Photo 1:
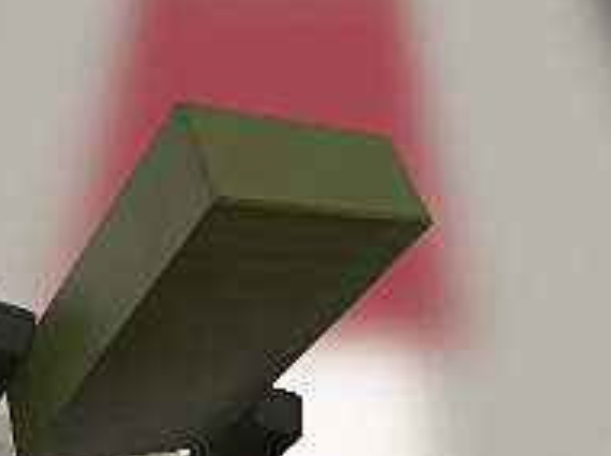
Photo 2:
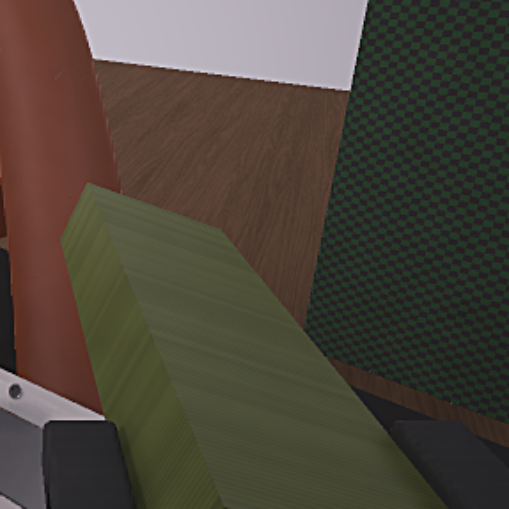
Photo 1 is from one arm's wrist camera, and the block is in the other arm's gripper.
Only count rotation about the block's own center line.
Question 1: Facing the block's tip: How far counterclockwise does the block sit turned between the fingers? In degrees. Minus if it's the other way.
+21

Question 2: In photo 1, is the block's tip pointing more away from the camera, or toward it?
Toward

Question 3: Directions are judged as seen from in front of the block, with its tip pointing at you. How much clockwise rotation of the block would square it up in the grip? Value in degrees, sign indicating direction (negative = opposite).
+21

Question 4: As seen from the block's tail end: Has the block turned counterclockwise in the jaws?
No
